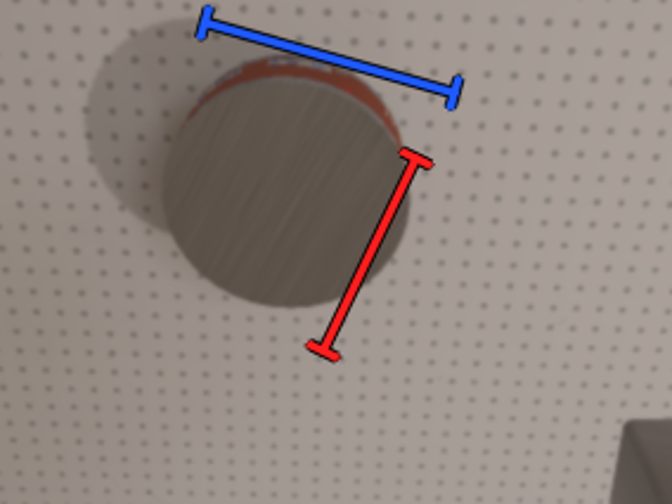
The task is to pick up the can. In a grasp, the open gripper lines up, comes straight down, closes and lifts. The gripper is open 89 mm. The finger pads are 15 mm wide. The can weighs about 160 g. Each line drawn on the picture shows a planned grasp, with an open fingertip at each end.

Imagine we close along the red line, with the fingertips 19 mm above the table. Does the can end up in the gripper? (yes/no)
no
